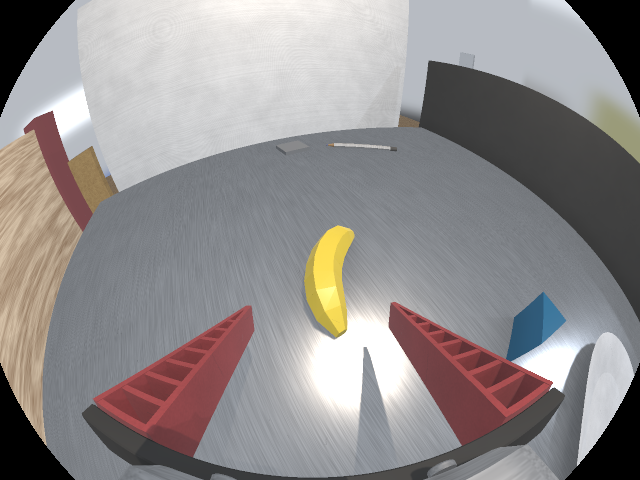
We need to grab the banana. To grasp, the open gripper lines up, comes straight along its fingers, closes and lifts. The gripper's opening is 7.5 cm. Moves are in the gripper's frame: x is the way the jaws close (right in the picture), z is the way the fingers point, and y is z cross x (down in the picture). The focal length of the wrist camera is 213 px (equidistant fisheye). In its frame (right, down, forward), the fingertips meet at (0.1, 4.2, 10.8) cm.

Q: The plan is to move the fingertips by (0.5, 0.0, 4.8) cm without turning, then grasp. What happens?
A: It's held firmly, and lifts cleanly.

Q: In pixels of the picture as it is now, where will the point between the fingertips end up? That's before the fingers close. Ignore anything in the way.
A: (326, 291)

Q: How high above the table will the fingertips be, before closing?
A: 1.2 cm
